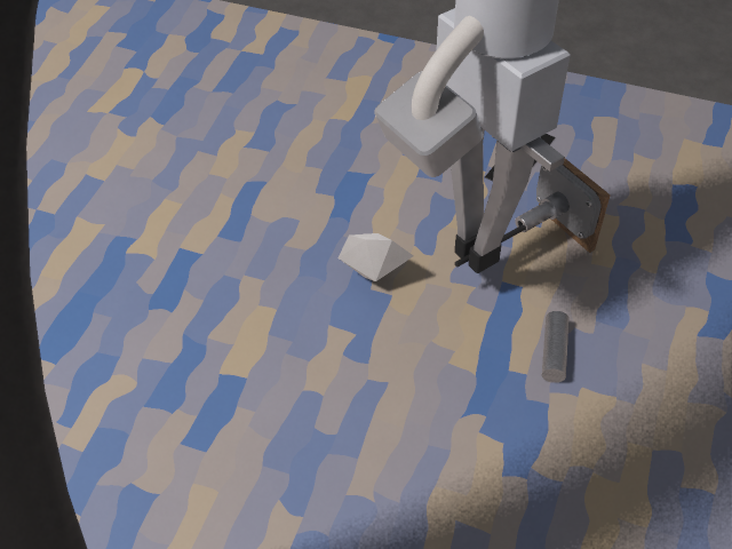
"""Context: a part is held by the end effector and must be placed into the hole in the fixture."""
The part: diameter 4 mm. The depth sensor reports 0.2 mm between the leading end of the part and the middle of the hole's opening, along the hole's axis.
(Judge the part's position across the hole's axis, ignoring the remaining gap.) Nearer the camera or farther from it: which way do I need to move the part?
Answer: Farther from it.
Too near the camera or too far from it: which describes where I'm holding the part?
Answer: Too near the camera.
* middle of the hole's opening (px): (520, 225)
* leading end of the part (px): (524, 227)
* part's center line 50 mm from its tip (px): (467, 258)
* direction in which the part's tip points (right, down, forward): [0.82, -0.43, 0.37]
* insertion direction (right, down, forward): [0.81, -0.44, 0.38]
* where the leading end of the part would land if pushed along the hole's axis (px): (524, 226)
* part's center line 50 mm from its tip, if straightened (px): (468, 258)
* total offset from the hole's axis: 3.7 mm
